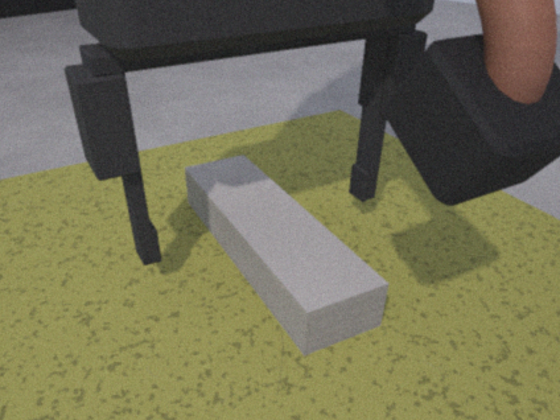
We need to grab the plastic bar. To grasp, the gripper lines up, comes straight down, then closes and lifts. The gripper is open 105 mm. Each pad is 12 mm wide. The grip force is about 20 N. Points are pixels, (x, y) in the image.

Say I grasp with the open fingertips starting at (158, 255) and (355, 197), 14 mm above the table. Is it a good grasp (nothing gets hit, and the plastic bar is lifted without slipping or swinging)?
Yes
